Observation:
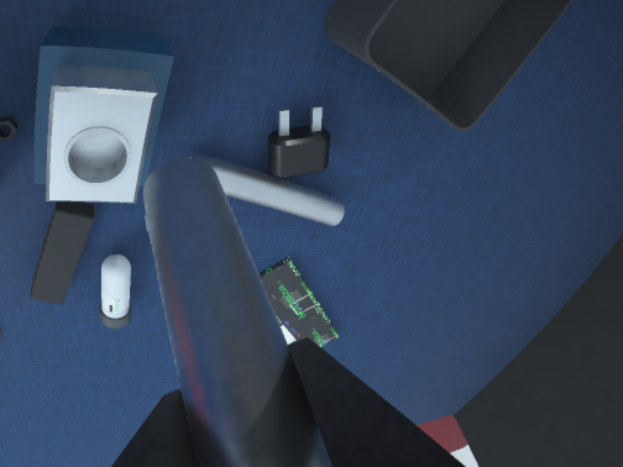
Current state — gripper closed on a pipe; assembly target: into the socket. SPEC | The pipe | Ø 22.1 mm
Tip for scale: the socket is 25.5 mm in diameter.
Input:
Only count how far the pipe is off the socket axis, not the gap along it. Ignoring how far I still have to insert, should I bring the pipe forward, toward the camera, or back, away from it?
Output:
I should bring it back.
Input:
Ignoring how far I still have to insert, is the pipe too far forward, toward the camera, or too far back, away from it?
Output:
It's too far forward.
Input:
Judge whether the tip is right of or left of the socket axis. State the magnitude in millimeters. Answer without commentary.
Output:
right, 27.0 mm
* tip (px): (181, 191)
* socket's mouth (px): (97, 158)
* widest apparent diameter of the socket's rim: 59 px
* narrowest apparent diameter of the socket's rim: 51 px
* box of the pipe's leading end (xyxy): [143, 157, 219, 221]
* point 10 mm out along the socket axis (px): (97, 169)
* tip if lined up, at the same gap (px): (100, 258)
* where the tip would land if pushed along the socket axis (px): (157, 106)
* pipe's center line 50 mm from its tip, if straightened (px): (223, 328)
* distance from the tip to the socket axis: 33.6 mm
